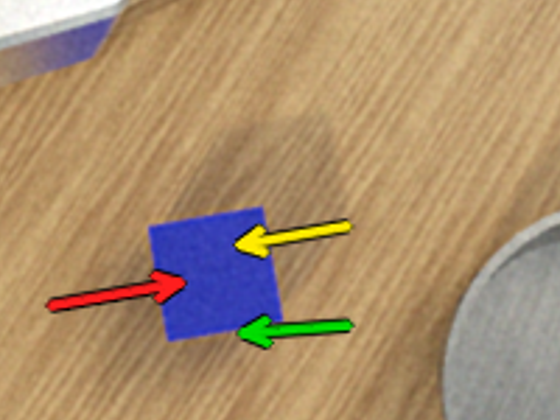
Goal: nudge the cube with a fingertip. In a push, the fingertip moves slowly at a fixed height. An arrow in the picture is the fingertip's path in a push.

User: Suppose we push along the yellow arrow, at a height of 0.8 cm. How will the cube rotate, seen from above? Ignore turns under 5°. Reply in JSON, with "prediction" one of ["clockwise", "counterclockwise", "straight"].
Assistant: {"prediction": "counterclockwise"}
